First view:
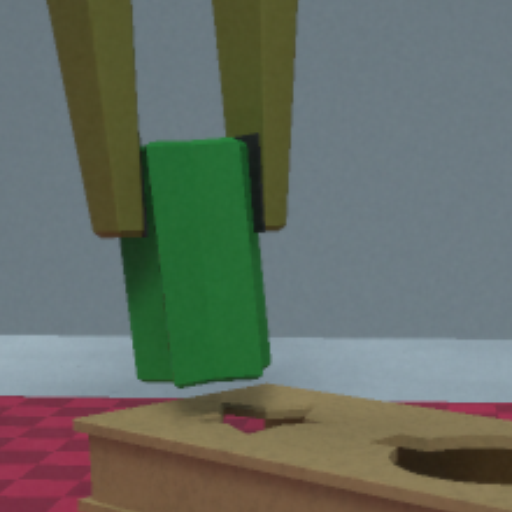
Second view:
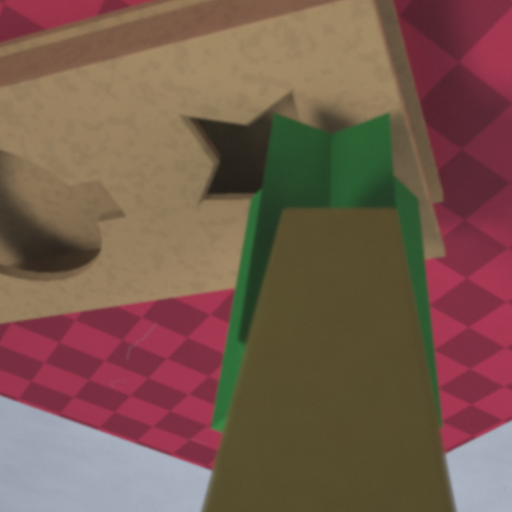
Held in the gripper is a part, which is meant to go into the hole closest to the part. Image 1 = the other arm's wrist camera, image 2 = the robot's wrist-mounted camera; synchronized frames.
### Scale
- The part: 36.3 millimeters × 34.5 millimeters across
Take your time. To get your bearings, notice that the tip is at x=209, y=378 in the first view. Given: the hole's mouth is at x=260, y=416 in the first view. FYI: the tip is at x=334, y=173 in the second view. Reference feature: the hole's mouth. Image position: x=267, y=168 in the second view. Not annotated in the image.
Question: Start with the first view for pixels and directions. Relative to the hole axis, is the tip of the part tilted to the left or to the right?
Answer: right
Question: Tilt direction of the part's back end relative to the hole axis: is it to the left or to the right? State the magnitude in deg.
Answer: 4.7 deg left
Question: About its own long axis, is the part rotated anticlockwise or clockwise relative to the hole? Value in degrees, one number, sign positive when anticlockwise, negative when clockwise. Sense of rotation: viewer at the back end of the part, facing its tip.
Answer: -16.2
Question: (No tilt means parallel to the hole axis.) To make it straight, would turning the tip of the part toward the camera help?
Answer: No
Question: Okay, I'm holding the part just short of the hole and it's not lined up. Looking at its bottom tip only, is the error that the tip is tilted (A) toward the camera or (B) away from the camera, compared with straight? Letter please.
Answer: A
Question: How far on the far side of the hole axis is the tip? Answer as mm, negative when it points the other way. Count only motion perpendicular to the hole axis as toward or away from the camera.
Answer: 11.2
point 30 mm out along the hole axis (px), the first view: x=258, y=298
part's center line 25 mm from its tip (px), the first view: x=198, y=282
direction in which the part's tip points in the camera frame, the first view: [0.07, 0.97, 0.24]
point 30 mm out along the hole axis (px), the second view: x=244, y=264
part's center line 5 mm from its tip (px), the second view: x=333, y=187
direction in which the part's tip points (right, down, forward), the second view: [-0.01, -0.70, 0.71]
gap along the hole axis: 8.2 mm
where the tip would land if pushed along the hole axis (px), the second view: x=337, y=149
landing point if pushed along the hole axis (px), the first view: x=210, y=408
